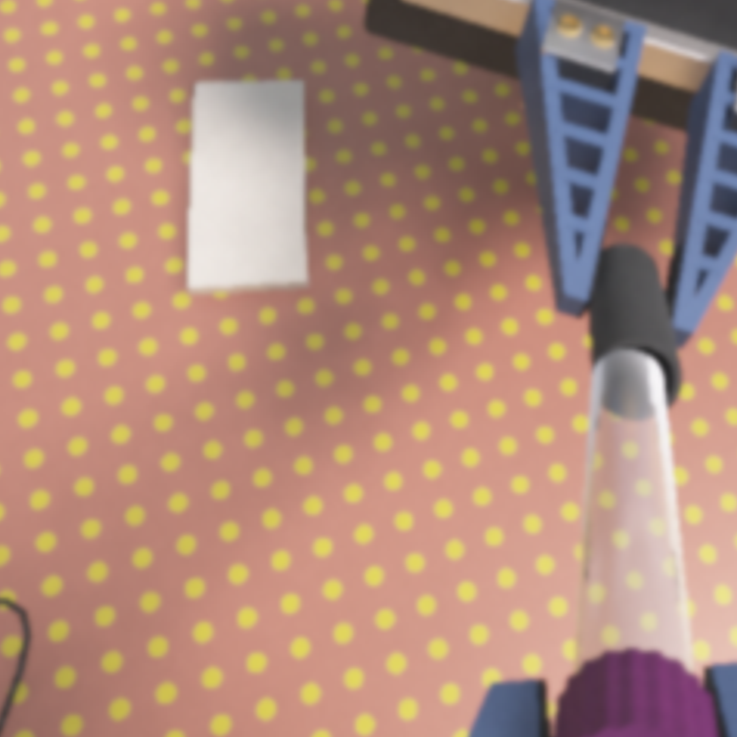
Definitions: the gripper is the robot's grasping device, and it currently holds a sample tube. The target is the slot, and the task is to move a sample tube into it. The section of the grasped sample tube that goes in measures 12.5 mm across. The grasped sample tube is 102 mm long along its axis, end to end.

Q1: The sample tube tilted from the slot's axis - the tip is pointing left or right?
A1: right
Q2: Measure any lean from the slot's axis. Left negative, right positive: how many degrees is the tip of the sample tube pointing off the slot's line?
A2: 2.1°
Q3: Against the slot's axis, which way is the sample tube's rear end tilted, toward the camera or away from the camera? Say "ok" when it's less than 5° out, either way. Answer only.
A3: toward
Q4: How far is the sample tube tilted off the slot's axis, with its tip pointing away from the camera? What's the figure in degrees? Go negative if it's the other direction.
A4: 6.9
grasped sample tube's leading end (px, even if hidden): (626, 381)
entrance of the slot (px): (637, 380)
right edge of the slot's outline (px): (674, 375)
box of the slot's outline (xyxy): [600, 346, 674, 413]
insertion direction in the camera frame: [0.01, -0.28, 0.96]
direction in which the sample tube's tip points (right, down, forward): [0.06, -0.17, 0.98]
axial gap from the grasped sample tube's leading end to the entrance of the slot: 1.6 mm
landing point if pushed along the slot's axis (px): (626, 377)
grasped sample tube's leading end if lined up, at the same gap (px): (638, 384)
